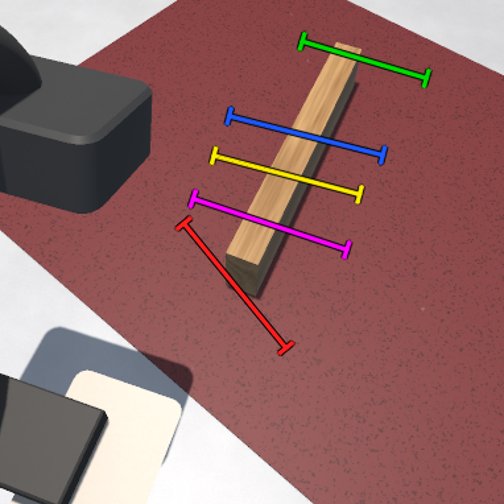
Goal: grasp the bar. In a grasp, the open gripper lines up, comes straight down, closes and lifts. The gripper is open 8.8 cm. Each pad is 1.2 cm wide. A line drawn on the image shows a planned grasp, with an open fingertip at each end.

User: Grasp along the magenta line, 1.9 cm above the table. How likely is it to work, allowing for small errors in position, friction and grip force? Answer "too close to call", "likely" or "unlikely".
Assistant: likely
